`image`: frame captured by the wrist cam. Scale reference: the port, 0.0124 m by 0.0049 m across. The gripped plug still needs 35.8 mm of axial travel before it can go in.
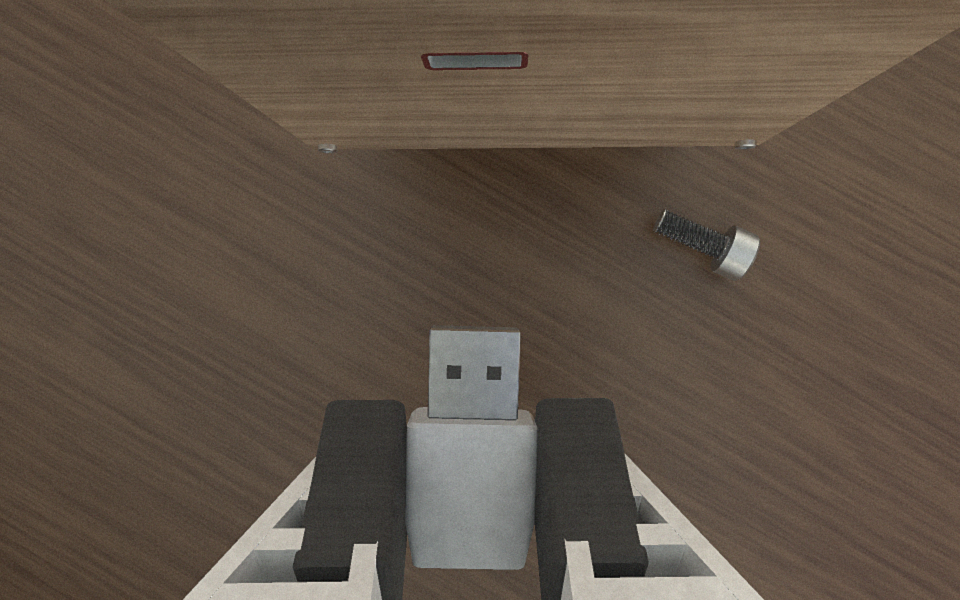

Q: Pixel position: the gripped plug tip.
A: (475,327)
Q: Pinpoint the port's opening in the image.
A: (475,61)
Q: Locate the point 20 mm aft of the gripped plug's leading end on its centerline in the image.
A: (470,474)
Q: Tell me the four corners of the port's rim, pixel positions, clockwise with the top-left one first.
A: (427,55), (521,54), (521,66), (431,67)
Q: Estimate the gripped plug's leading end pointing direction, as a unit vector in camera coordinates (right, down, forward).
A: [0.03, -1.00, -0.05]
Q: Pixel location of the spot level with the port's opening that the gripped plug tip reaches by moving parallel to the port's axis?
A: (474,61)
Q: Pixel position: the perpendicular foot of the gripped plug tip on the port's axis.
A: (475,327)
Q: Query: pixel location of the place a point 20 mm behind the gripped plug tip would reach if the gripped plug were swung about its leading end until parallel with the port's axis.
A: (475,476)
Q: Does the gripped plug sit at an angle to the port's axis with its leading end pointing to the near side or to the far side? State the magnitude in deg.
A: 2.6° to the near side
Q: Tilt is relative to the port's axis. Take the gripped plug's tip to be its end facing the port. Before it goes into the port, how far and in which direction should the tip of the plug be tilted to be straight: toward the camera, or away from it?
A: 2.6° away from the camera
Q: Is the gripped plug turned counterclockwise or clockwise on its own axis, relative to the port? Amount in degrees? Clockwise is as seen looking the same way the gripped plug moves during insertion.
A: 3.6° clockwise
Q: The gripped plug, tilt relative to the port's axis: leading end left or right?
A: right
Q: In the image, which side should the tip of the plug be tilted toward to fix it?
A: Left
